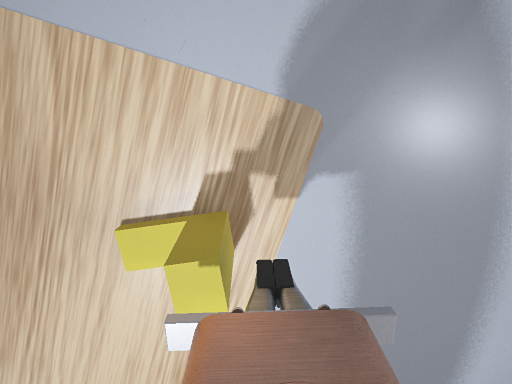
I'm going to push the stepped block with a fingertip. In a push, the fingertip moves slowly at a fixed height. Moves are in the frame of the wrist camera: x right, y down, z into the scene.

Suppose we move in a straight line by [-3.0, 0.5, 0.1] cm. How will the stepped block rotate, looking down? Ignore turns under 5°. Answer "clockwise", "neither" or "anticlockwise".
neither

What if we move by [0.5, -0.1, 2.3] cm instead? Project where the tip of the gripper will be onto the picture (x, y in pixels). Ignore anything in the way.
[279, 258]

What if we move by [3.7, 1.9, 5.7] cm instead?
[318, 276]
